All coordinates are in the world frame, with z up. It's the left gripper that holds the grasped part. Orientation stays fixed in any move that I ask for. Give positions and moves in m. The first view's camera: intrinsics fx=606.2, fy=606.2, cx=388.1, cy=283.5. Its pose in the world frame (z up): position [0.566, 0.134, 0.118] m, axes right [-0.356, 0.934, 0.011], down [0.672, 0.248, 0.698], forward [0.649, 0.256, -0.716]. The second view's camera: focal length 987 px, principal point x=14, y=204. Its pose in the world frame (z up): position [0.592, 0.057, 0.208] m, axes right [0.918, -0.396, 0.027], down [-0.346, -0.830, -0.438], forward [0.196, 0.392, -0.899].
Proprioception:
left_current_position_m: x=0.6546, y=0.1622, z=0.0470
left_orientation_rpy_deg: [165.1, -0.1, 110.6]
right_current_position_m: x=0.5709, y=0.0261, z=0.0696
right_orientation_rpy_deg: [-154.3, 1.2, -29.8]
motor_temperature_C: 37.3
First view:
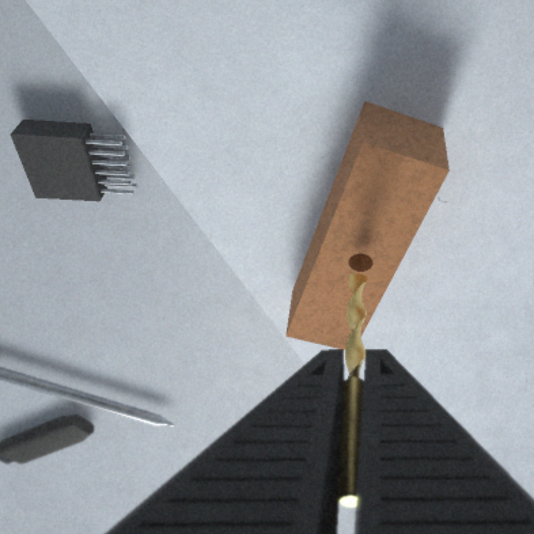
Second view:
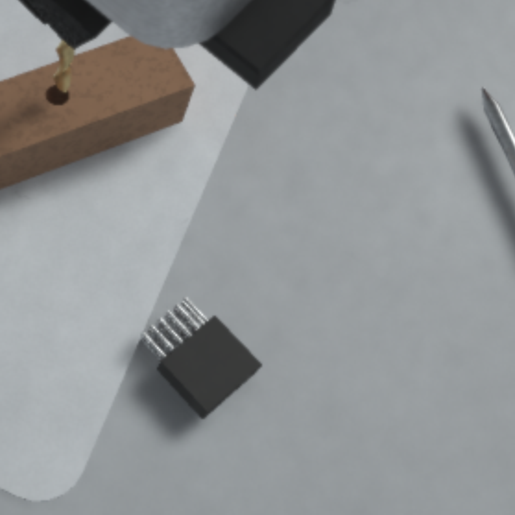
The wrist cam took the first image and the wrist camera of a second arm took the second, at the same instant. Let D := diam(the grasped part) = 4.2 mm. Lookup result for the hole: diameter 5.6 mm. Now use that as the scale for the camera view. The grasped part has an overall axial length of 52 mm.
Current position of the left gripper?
x=0.6546, y=0.1622, z=0.0470
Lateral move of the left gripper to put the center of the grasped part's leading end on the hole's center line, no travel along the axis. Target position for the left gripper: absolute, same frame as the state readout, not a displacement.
x=0.6542, y=0.1626, z=0.0470
